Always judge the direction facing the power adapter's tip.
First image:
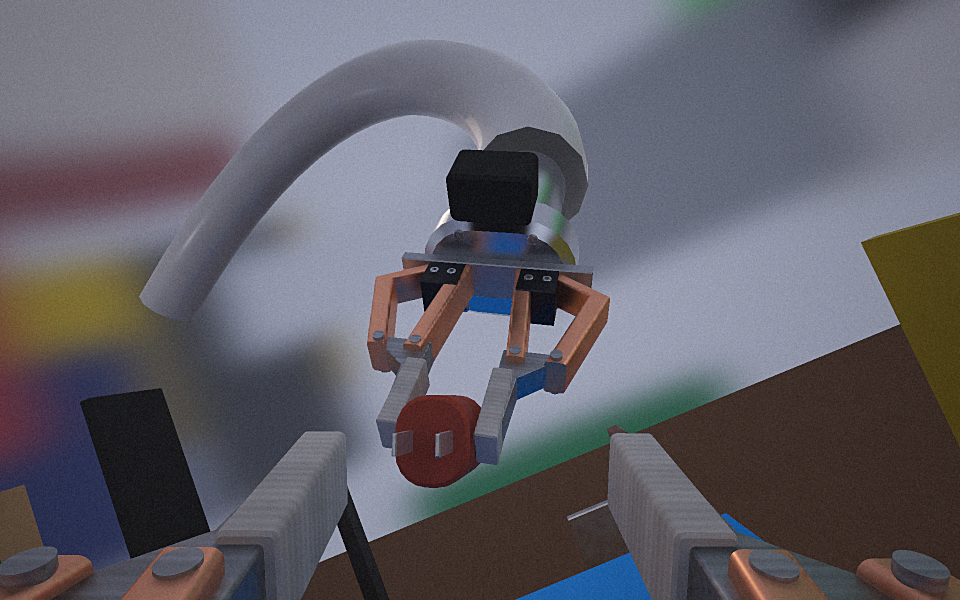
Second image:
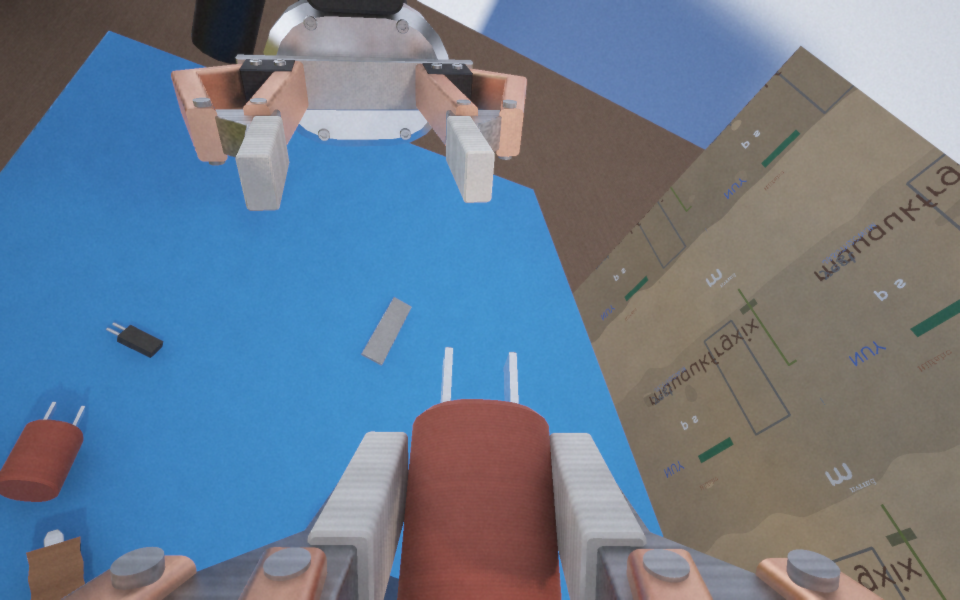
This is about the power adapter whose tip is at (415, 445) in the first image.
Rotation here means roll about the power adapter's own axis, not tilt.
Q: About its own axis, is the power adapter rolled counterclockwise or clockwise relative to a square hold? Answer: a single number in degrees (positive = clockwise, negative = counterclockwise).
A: -8
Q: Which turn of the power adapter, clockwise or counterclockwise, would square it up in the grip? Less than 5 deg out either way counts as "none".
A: clockwise
